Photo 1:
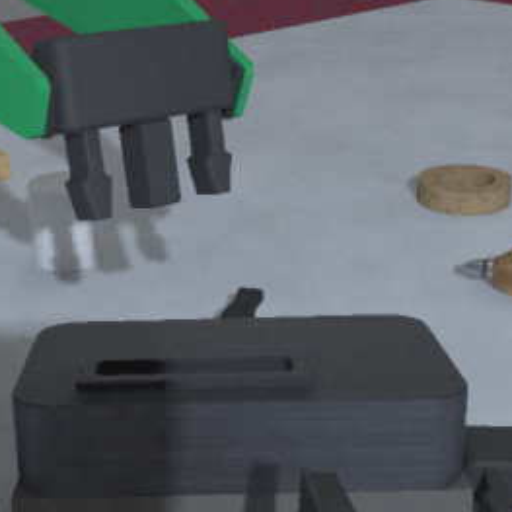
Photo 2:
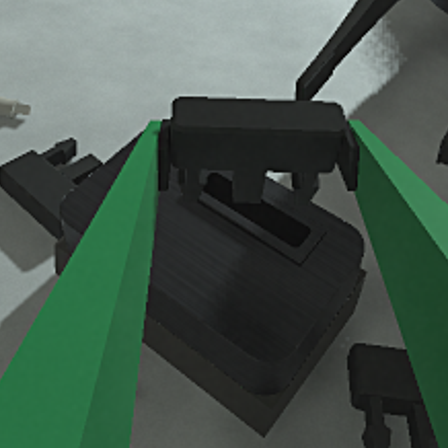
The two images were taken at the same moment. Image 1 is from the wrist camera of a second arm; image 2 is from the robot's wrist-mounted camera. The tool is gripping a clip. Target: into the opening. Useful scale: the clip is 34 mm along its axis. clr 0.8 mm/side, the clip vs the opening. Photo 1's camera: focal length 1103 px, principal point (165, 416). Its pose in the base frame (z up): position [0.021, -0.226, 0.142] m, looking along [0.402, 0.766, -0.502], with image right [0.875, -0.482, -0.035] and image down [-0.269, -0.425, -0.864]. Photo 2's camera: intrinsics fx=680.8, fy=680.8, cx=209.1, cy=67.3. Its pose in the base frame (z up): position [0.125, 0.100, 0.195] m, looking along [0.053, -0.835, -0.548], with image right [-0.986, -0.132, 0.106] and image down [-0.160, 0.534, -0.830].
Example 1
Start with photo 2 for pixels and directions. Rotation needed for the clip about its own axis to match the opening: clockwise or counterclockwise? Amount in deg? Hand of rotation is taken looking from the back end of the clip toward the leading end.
38 deg clockwise
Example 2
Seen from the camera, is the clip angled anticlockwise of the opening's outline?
Yes
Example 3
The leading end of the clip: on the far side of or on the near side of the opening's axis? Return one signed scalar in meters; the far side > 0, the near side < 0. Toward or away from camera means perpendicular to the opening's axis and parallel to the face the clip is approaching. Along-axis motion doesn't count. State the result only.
-0.0173
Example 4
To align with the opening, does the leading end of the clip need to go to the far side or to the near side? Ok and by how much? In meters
0.0173 m to the far side
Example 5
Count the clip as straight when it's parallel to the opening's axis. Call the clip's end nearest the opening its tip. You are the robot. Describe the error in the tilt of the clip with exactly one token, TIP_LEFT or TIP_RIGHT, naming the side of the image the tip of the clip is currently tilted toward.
TIP_LEFT
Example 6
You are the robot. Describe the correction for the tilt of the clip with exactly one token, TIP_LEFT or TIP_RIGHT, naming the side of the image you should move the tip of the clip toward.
TIP_RIGHT
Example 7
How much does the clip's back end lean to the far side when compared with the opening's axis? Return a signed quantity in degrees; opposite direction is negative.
-7
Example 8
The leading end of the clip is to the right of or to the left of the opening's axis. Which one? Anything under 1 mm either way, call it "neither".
left
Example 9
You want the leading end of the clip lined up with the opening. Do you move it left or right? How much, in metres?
0.0024 m right
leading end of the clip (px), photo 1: (155, 205)
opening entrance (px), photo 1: (194, 365)
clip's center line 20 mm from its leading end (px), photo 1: (141, 103)
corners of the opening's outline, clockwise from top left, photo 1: (98, 360), (290, 355), (294, 370), (94, 375)
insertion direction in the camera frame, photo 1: [0.03, 0.93, 0.37]
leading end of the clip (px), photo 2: (246, 191)
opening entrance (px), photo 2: (253, 208)
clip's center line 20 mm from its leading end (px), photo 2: (253, 148)
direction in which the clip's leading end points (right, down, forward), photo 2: [-0.05, 0.67, 0.74]
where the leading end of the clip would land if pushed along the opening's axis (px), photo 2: (241, 253)
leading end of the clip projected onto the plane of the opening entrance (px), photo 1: (160, 341)
